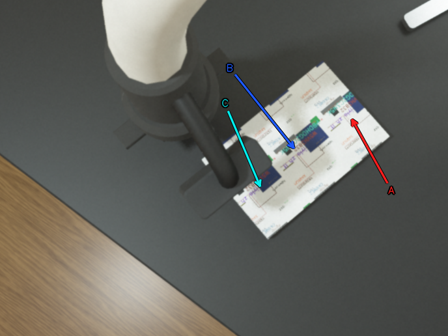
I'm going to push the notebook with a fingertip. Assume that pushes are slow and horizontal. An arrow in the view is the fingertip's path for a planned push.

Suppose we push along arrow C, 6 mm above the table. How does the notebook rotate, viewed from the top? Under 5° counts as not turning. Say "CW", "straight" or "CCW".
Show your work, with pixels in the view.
The push goes from [228, 111] to [259, 185].
In the view, it goes mostly down.
The center of mass is at [295, 149].
The push's line passes left of the center of mass.
Pushing down, left of the center of mass, turns it counterclockwise.
Answer: CCW
